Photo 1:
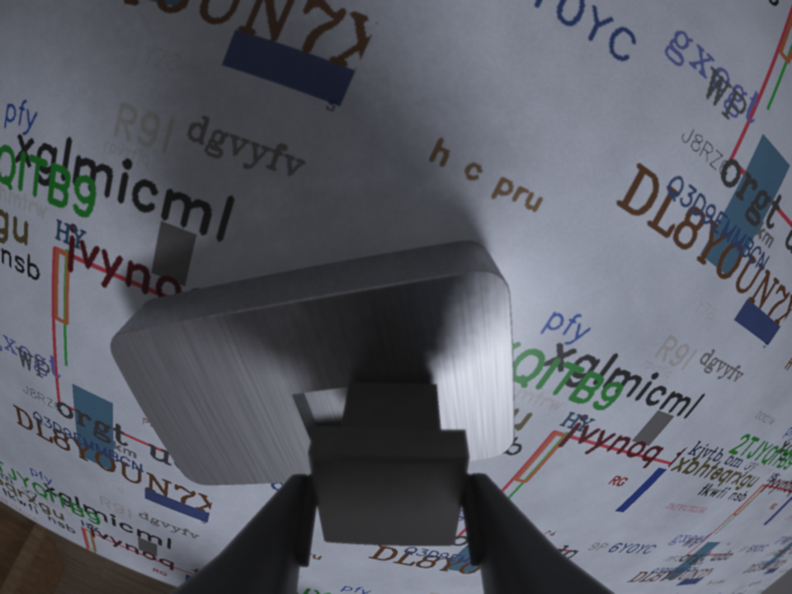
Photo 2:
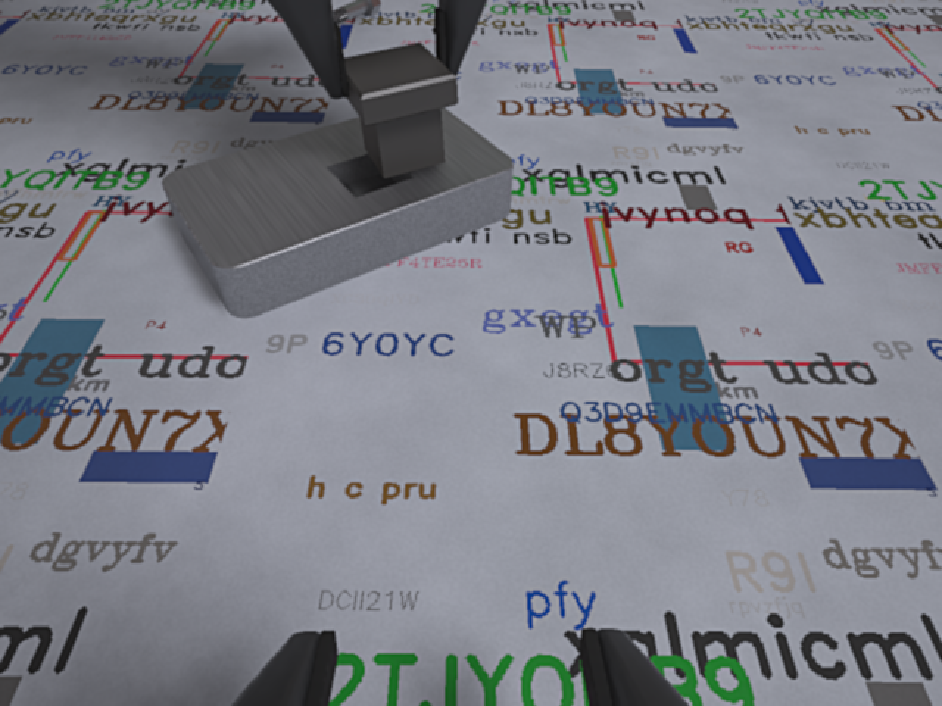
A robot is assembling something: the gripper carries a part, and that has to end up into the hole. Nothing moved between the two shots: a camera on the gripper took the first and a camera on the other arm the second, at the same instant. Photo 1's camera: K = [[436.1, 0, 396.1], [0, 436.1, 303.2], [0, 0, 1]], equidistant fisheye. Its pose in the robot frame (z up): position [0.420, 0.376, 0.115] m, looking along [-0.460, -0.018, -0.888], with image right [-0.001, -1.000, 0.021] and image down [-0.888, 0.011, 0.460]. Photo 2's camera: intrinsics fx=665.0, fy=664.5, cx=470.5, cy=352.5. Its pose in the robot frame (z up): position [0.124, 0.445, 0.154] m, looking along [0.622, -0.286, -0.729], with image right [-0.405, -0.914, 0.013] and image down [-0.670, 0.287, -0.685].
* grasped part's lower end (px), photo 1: [392, 416]
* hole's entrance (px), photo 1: [342, 420]
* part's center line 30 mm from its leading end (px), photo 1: [388, 499]
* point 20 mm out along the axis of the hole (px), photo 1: [336, 472]
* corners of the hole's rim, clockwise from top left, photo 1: [291, 394], [374, 383], [390, 443], [315, 451]
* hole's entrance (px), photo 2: [369, 172]
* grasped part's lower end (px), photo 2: [404, 155]
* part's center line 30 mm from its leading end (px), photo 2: [394, 75]
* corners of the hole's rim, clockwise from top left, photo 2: [326, 167], [382, 149], [414, 177], [355, 197]
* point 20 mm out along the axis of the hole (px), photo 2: [364, 120]
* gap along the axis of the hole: 1.9 mm
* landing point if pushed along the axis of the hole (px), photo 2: [404, 160]
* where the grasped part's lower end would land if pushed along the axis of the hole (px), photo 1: [392, 412]

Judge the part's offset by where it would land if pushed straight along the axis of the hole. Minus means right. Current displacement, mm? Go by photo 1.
-14.3 mm

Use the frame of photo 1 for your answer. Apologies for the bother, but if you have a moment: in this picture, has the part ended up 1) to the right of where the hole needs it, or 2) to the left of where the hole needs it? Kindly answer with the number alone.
1

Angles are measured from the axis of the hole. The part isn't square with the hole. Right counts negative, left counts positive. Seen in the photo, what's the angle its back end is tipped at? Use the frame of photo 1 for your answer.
3°

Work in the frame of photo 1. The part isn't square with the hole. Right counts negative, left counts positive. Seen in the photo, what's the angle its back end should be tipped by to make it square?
-3°

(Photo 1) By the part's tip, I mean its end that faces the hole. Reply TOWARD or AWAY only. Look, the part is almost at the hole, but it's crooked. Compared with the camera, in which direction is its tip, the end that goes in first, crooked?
AWAY

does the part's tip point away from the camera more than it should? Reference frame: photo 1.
yes

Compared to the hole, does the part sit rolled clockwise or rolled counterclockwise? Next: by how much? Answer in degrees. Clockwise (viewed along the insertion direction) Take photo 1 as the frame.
clockwise, 10°

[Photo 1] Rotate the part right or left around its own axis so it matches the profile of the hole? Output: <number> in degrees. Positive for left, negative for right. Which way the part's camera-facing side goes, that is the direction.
10

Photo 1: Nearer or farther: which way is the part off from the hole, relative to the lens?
Nearer

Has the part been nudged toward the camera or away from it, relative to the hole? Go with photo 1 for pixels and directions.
Toward it
